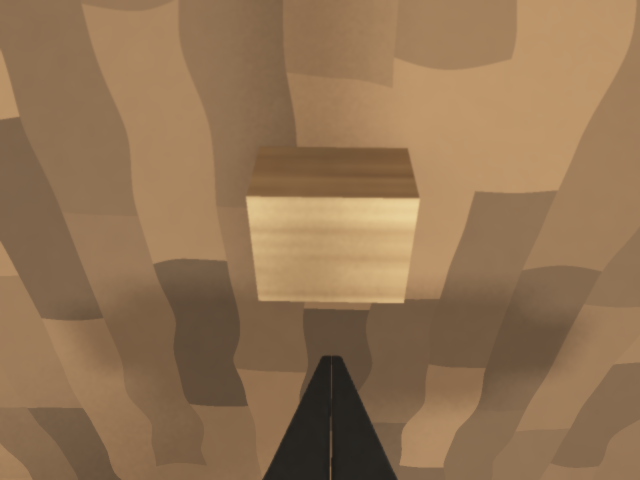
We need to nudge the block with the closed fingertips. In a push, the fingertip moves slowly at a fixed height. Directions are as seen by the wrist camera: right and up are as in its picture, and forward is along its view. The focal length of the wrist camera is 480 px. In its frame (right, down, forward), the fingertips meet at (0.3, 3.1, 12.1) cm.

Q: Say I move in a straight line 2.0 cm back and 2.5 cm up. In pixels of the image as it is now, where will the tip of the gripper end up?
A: (332, 269)

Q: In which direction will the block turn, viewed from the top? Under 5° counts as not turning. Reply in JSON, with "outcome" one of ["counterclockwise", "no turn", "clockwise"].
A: {"outcome": "no turn"}
